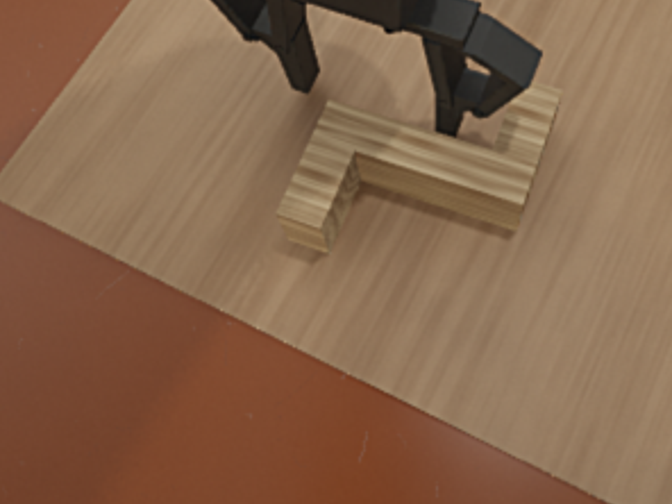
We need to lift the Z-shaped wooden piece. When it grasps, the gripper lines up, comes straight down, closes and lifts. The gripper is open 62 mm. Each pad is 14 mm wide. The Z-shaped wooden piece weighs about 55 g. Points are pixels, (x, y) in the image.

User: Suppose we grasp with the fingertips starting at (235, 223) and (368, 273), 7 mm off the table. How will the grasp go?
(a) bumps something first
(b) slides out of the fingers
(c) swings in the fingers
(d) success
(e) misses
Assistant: d
